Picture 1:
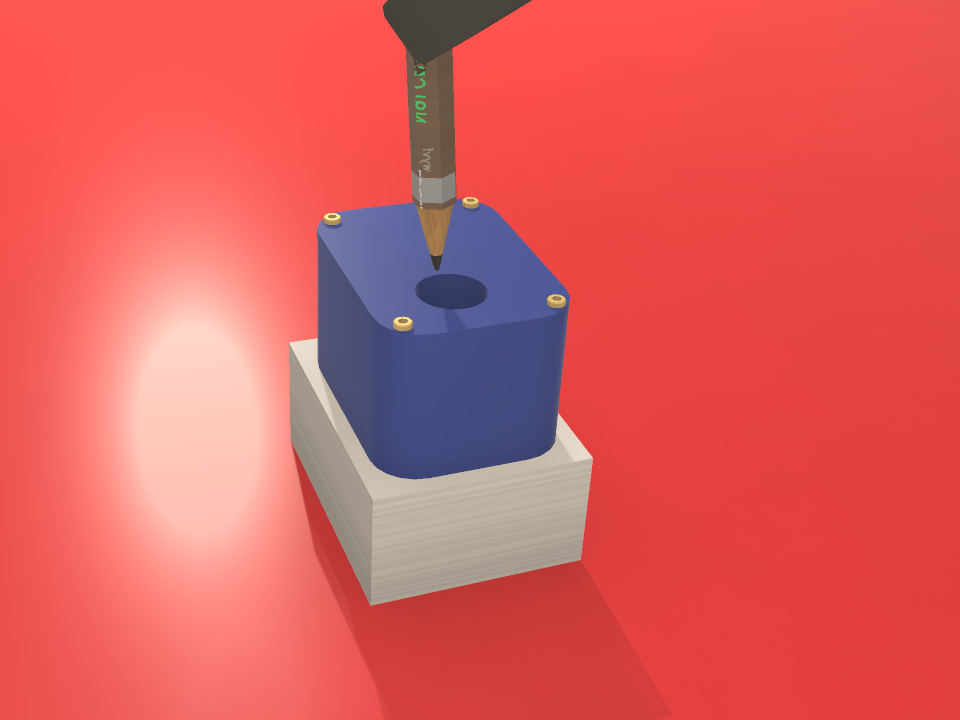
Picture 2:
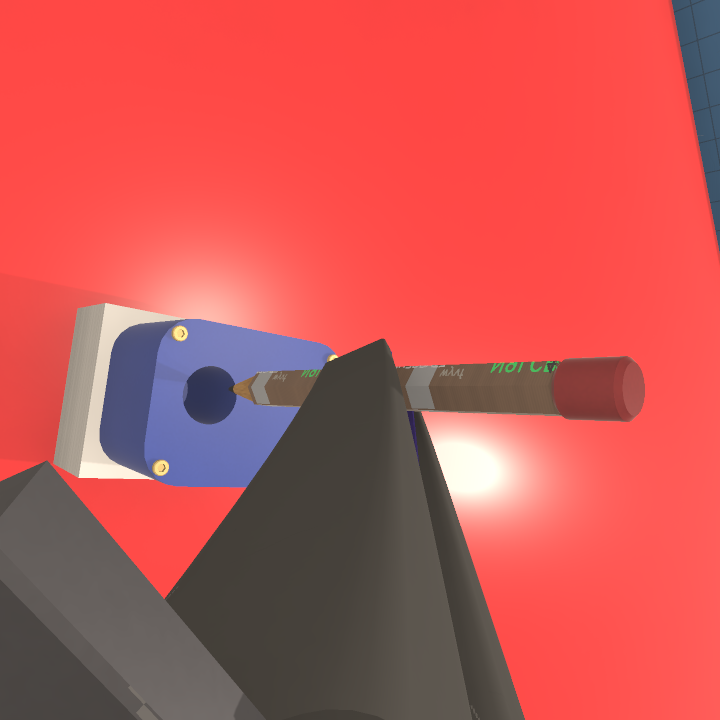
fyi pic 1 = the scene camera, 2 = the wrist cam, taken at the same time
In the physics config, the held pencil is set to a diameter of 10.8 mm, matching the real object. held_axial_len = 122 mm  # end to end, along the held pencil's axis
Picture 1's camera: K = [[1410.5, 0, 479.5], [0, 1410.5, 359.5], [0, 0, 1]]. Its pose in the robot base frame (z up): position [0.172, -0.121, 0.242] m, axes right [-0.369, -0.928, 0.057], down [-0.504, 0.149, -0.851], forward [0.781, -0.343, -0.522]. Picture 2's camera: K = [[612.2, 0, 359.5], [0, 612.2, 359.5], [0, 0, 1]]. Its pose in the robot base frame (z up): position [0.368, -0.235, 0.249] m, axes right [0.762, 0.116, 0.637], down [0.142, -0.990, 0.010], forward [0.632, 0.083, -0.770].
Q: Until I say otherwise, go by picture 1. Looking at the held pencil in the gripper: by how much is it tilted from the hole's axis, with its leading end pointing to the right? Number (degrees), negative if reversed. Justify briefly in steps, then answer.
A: Leading end at (436, 269)
50 mm back along its center line: (429, 71)
If it were straight, that would be at (445, 74)
The difference has a component of 16.3 px to the left
At about 4.4 px/mm, that's 16.3 / 4.4 = 3.7 mm
Its rear end leans asin(3.7 / 50) = 4° that way, so its leading end points to the right
=> 4
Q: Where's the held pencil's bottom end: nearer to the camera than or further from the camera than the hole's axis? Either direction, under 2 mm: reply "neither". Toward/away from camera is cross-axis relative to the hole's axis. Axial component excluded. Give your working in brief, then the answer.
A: Picture 1: leading end at (436, 269), hole at (451, 291)
Picture 2: leading end at (229, 389), hole at (210, 395)
Let g be the gap along the axis, d the offset away from picture 1's camera, and s the offset to the right in picture 1
s ≈ -3.8 mm
In picture 1 it looks 5.1 mm out along the axis: 0.88 g + 0.48 d = 5.1
In picture 2 it looks 5.4 mm out along the axis: 0.44 g + 0.84 d - 0.33 s = 5.4
Solving: g = 4.3 mm, d = 2.7 mm
=> further
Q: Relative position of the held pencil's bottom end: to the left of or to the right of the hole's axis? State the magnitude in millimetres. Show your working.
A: Leading end at (436, 269), hole at (451, 291)
Gap along the axis ≈ 4.3 mm
Pushed straight in, it lands at (436, 285)
Its miss has a component of 15.6 px to the left
Scale that way ≈ 4.07 px/mm
Offset = 15.6 / 4.07 = 3.8 mm
=> left, 3.8 mm
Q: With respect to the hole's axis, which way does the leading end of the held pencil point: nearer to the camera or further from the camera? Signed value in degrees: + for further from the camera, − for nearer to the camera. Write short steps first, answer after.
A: If it were straight, the held pencil would be seen about 62° from end-on
It's seen about 64° from end-on
Its rear end leans 64 - 62 = 2° further from the camera, so its leading end points nearer to the camera
=> -2
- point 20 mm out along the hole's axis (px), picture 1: (455, 217)
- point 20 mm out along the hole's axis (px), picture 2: (242, 399)
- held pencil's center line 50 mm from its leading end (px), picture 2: (338, 389)
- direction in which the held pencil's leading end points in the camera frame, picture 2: [-0.69, 0.03, 0.72]
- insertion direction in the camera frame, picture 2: [-0.64, -0.01, 0.77]
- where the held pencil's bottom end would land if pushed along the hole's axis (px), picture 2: (223, 388)
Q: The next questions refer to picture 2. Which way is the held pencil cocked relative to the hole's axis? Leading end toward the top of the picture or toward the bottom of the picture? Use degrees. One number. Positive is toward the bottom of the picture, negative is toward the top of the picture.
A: 3
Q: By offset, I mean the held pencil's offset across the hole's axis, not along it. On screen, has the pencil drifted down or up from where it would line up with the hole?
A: Up
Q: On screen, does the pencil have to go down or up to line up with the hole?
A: Down
